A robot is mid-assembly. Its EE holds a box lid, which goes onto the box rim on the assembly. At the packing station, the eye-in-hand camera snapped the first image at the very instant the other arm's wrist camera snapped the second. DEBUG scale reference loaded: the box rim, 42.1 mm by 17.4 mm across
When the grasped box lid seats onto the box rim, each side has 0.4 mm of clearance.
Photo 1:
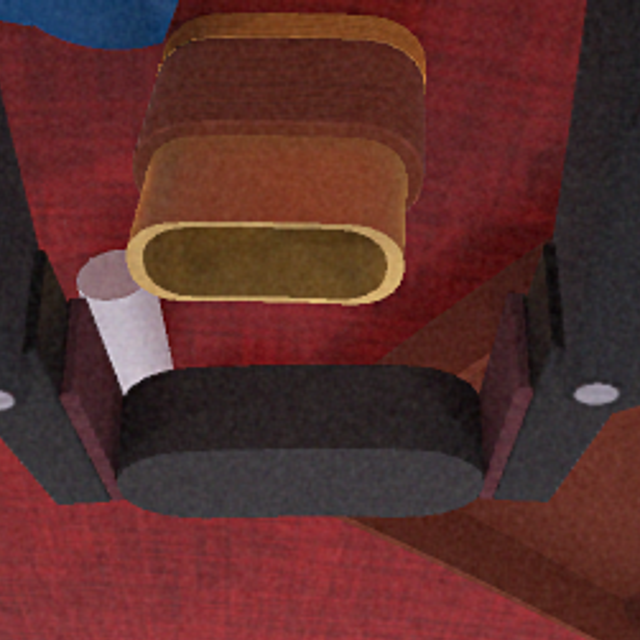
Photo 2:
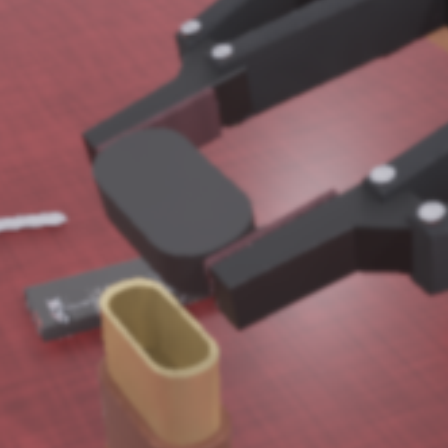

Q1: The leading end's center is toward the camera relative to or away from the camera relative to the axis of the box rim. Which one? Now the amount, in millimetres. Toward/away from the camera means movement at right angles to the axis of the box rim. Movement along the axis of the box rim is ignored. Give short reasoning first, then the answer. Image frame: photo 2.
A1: Photo 2: leading end at (179, 228), box rim at (157, 325)
Photo 1: leading end at (301, 404), box rim at (264, 263)
Let g be the gap along the axis, d the offset away from photo 2's camera, and s the offset to the right in photo 2
s ≈ 6.6 mm
In photo 2 it looks 21.3 mm out along the axis: 0.78 g + 0.62 d - 0.01 s = 21.3
In photo 1 it looks 7.3 mm across the axis (right is positive): -0.95 d + 0.32 s = 7.3
Solving: g = 31.7 mm, d = -5.5 mm
Answer: 5.5 mm toward

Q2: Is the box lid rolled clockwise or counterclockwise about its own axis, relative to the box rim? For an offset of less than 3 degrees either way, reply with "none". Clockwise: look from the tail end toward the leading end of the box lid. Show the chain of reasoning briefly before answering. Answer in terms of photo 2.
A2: Across its leading end, its midline runs from (136, 252) to (222, 205)
Matched to the box rim, that would run from (136, 252) to (222, 205)
So it's rolled about 0°
Answer: none

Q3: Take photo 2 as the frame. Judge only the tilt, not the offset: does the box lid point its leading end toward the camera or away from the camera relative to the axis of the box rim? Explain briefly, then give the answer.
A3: If it were straight, the box lid would be seen about 57° from end-on
It's seen about 49° from end-on
Its tail end leans 57 - 49 = 8° toward the camera, so its leading end points away from the camera
Answer: away

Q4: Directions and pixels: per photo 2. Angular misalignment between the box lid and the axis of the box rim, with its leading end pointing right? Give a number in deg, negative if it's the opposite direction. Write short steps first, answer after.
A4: Leading end at (179, 228)
10 mm back along its center line: (170, 195)
If it were straight, that would be at (177, 190)
The difference has a component of 7.1 px left
At about 4.59 px/mm, that's 7.1 / 4.59 = 1.5 mm
Its tail end leans asin(1.5 / 10) = 9° that way, so its leading end points right
Answer: 9
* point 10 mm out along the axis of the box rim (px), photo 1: (257, 307)
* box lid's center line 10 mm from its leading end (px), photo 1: (300, 470)
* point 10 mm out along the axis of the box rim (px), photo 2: (155, 293)
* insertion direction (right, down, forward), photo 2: [0.09, 0.73, 0.67]
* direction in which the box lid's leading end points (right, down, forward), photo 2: [0.25, 0.61, 0.75]
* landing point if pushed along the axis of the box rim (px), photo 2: (184, 337)
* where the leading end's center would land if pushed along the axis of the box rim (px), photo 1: (316, 248)

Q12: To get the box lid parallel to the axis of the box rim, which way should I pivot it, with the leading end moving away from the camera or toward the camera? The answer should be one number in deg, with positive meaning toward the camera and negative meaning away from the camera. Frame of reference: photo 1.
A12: -11
